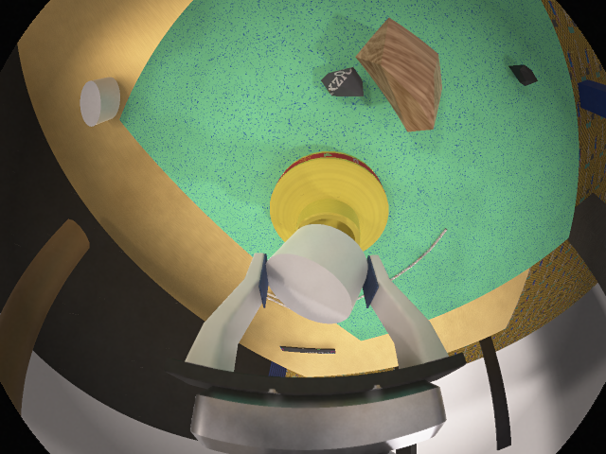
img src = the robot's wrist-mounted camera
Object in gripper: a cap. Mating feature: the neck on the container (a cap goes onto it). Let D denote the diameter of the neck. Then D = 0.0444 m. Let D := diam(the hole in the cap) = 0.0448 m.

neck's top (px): (327, 241)
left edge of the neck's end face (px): (295, 239)
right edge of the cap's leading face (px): (367, 274)
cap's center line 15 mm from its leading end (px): (314, 278)
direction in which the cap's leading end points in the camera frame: [0.48, -0.51, 0.71]
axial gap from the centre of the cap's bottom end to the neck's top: 21.3 mm
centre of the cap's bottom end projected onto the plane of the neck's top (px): (328, 237)
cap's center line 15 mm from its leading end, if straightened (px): (325, 281)
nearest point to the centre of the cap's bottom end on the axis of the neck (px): (325, 265)
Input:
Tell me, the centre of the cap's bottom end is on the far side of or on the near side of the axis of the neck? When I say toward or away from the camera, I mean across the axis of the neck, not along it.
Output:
near side
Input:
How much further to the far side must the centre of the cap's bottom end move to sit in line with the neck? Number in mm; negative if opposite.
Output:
+3.9
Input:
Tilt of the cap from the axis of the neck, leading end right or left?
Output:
right
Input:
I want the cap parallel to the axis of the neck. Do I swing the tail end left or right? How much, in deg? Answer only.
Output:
21.4° right
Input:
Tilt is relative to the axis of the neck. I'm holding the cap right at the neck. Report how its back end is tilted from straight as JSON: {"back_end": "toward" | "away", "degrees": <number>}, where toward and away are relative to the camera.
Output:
{"back_end": "toward", "degrees": 2.0}
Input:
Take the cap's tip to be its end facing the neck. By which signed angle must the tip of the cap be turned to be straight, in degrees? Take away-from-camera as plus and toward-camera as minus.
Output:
-2.0°
